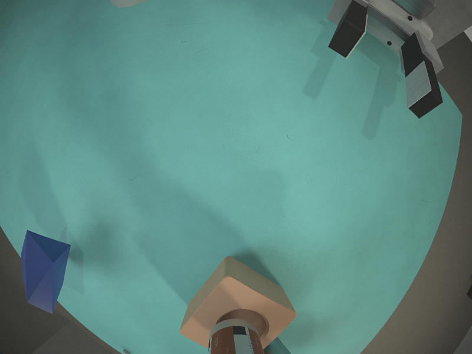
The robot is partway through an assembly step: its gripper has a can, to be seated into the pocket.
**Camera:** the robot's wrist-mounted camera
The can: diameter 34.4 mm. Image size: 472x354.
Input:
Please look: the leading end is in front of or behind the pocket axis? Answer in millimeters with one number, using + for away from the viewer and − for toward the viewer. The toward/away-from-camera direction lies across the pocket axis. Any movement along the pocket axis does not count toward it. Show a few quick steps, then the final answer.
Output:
Leading end at (233, 335), pocket at (242, 329)
Gap along the axis ≈ 7.4 mm
Pushed straight in, it lands at (233, 329)
Its miss has a component of 0.4 px toward the viewer
Scale that way ≈ 0.96 px/mm
Offset = 0.4 / 0.96 = 0.4 mm
Final answer: -0.4

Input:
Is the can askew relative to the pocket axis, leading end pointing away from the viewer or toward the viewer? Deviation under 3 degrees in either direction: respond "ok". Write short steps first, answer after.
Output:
If it were straight, the can would be seen about 41° from end-on
It's seen about 40° from end-on
Its rear end leans 41 - 40 = 1° toward the viewer, so its leading end points away from the viewer
Final answer: ok

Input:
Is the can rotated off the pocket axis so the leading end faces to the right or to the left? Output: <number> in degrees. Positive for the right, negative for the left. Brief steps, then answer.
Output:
Leading end at (233, 335)
10 mm back along its center line: (234, 343)
If it were straight, that would be at (233, 344)
The difference has a component of 0.8 px to the right
At about 1.5 px/mm, that's 0.8 / 1.5 = 0.5 mm
Its rear end leans asin(0.5 / 10) = 3° that way, so its leading end points to the left
Final answer: -3
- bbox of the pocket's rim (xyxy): [217, 310, 266, 345]
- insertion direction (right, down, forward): [-0.03, 0.03, 1.00]
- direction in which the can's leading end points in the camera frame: [-0.08, 0.05, 1.00]
